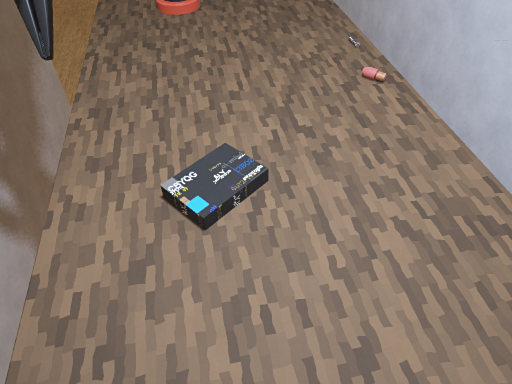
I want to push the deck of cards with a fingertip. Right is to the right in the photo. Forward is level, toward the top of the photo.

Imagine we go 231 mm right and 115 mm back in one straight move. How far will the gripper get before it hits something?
All the way
